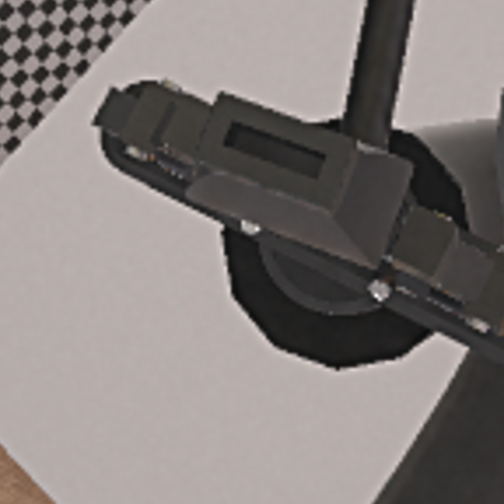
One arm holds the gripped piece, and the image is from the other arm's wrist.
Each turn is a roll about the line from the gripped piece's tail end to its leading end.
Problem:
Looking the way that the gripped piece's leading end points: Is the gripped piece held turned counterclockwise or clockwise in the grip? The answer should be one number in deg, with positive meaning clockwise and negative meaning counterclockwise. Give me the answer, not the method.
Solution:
6
